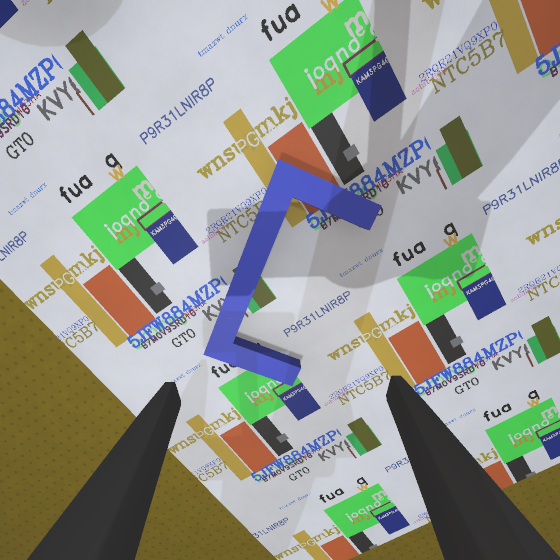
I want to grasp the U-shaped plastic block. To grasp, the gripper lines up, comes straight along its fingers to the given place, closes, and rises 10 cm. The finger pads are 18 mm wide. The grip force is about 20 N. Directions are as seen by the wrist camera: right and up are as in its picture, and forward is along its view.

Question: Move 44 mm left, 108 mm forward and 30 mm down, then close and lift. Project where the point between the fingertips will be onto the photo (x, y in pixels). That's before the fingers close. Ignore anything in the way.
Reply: (231, 375)

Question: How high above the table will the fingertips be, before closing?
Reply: -2 mm

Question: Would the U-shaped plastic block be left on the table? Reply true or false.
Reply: true
